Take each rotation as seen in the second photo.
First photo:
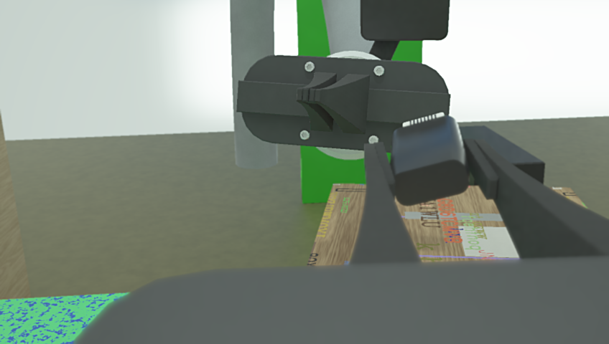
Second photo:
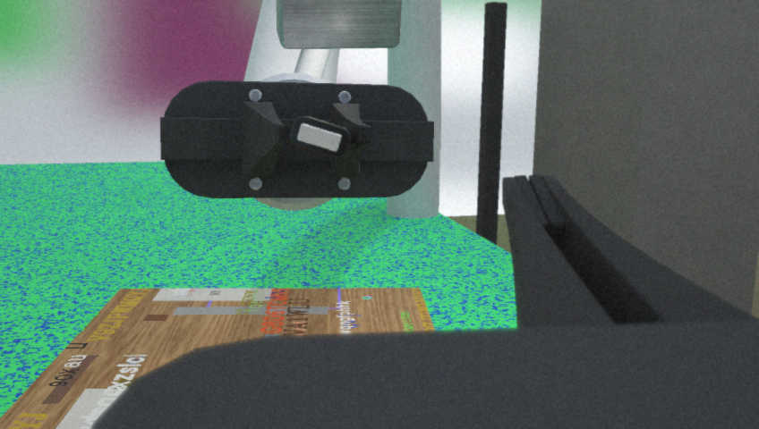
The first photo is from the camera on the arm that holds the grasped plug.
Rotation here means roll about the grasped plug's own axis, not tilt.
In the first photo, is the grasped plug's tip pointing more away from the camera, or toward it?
away
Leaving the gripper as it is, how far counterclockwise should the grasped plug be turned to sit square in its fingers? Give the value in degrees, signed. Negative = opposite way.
+16
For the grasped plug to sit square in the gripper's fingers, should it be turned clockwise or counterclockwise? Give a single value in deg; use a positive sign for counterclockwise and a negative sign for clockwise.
+16
